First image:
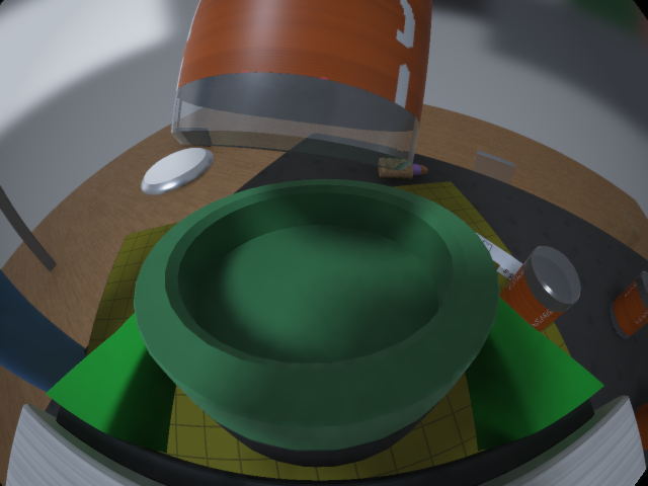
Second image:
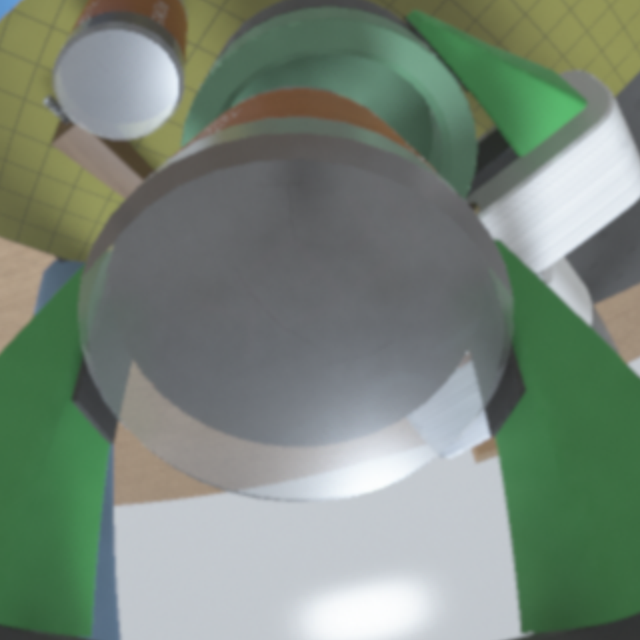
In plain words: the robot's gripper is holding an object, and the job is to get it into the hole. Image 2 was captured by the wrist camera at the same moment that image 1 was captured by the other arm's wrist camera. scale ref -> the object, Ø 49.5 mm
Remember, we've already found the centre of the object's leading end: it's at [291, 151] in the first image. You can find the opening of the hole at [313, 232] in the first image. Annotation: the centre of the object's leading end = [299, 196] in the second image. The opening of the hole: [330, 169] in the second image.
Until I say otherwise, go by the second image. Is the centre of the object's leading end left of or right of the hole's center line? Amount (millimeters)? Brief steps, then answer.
Leading end at [299, 196], hole at [330, 169]
Gap along the axis ≈ 15.9 mm
Pushed straight in, it lands at [300, 162]
Its miss has a component of 30.3 px left
Scale that way ≈ 3.98 px/mm
Offset = 30.3 / 3.98 = 7.6 mm
=> 7.6 mm left
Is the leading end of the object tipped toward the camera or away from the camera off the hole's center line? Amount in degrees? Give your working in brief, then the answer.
Leading end at [299, 196]
50 mm back along its center line: [295, 312]
If it were straight, that would be at [297, 383]
The difference has a component of 61.1 px toward the camera
At about 4.67 px/mm, that's 61.1 / 4.67 = 13.1 mm
Its rear end leans asin(13.1 / 50) = 15° that way, so its leading end points away from the camera
=> 15° away
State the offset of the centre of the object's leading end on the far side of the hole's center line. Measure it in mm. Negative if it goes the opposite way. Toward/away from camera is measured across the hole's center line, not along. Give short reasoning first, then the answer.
The second image: leading end at [299, 196], hole at [330, 169]
The first image: leading end at [291, 151], hole at [313, 232]
Let g be the gap along the axis, d the offset away from the second image's camera, and s the offset to the right in the second image
s ≈ -7.6 mm
In the second image it looks 5.4 mm out along the axis: 0.49 g + 0.87 d + 0.05 s = 5.4
In the first image it looks 17.3 mm out along the axis: 0.87 g - 0.35 d - 0.34 s = 17.3
Solving: g = 16.0 mm, d = -2.4 mm
=> -2.4
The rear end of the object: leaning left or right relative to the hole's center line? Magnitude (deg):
1° right
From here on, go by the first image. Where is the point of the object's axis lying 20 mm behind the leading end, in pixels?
[305, 63]
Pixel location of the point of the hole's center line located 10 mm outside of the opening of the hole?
[311, 186]
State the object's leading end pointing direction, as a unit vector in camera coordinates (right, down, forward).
[-0.15, 0.92, 0.35]
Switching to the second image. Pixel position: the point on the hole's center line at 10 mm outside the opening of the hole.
[332, 190]
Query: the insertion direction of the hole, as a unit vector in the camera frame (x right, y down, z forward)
[-0.01, -0.54, 0.84]
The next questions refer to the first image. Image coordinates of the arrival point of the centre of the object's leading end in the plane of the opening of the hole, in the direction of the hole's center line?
[296, 218]
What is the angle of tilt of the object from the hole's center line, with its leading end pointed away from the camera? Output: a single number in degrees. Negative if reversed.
-10
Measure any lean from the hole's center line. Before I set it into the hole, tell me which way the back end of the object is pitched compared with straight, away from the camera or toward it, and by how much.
Away from the camera by 10°
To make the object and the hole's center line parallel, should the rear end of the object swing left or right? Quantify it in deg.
11° left
